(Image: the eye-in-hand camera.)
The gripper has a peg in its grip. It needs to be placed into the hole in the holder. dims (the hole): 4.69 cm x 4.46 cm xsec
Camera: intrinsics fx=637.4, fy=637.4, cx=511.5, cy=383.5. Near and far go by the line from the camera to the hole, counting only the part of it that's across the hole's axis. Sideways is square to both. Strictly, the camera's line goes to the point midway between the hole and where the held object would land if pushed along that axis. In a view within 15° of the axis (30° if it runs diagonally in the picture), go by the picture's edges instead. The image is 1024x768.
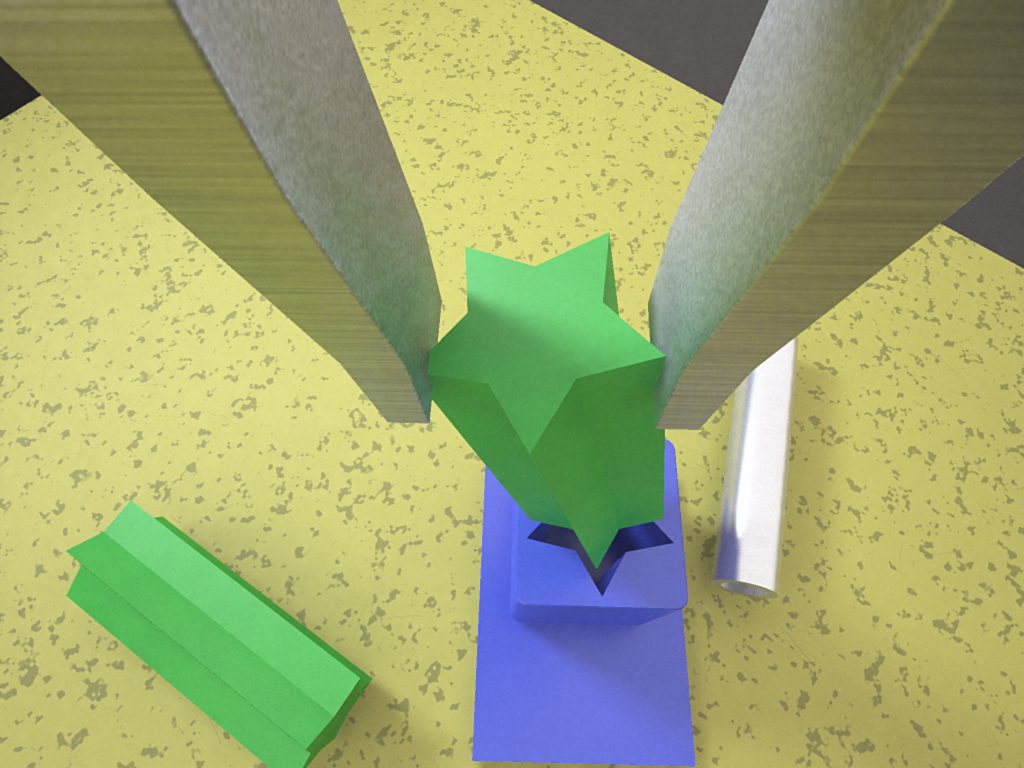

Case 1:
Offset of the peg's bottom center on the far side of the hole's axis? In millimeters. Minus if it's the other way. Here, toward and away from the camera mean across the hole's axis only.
0.6

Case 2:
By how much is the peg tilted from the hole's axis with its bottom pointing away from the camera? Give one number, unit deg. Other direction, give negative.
8

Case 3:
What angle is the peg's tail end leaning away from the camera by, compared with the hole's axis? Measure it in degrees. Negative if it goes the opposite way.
-8

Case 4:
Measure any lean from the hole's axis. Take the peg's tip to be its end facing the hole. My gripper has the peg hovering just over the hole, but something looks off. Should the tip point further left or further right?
Further left.

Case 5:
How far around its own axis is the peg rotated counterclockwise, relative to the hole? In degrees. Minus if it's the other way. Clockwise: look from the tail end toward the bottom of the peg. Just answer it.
-1
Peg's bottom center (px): [595, 498]
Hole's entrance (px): [599, 516]
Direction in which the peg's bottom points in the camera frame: [0.21, 0.41, 0.89]
